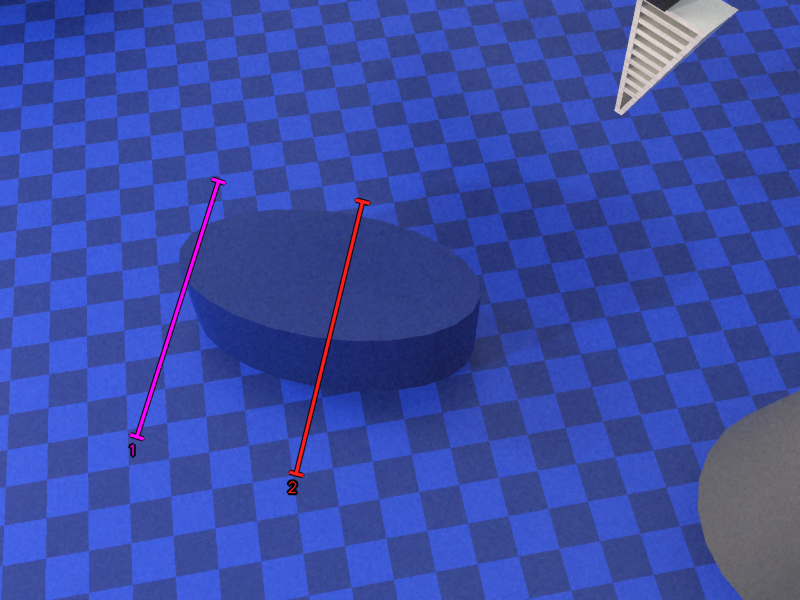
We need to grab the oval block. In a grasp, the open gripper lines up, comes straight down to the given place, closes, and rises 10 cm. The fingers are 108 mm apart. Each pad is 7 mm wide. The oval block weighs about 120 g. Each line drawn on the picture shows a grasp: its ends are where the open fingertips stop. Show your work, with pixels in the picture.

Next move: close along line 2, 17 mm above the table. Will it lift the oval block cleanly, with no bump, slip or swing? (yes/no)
Open fingertips: (296, 473) and (362, 201)
Way in: clear.
The fingers overlap it by 18 mm from their tips.
Width at the pads: 49 mm
Once gripped, the pads press on it head-on.
Weight: about 120 g
Center of mass: (331, 300), 2 mm horizontally from the middle of where it's gripped
The pads can hold that.
Answer: yes
